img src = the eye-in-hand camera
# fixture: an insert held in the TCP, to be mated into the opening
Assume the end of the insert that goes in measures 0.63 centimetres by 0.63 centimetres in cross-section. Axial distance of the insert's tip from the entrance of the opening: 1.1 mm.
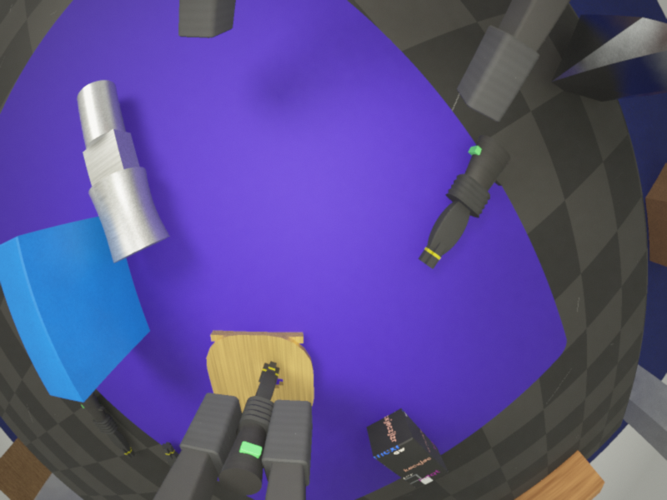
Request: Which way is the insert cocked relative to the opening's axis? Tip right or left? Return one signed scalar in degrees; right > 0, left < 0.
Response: 3
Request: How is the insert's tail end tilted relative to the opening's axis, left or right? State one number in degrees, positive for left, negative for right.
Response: 3
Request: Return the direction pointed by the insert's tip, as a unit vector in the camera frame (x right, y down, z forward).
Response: [0.00, -0.23, 0.97]
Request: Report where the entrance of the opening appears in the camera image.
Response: [274, 382]
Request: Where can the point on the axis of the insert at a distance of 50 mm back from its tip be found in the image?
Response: [241, 476]
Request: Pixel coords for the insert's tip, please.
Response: [271, 367]
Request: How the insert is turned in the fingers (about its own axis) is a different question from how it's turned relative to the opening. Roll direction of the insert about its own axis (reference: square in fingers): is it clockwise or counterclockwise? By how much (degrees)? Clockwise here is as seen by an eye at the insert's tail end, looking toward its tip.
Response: clockwise, 22 degrees
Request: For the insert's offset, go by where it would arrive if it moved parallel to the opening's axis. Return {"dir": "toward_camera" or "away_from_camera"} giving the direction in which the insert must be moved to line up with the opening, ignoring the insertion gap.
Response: {"dir": "away_from_camera"}
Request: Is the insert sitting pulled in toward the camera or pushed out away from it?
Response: Pulled in toward the camera, 8 mm.
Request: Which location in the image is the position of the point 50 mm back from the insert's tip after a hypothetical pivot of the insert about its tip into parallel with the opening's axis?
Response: [251, 477]
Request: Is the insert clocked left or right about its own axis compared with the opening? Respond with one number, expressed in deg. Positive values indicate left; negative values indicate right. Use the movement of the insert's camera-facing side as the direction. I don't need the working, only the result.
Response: -22
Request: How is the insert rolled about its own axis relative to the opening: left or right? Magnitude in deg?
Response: right, 22 degrees
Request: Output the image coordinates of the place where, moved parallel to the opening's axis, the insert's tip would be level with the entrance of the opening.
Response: [271, 365]
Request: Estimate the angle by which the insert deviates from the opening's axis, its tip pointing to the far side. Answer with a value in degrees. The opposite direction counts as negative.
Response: -1
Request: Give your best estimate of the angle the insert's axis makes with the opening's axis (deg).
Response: 3 degrees
